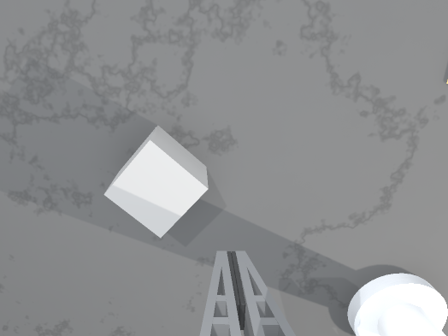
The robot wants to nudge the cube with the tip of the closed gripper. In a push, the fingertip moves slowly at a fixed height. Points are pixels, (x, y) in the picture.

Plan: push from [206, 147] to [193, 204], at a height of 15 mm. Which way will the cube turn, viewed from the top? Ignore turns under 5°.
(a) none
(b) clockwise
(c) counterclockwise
b
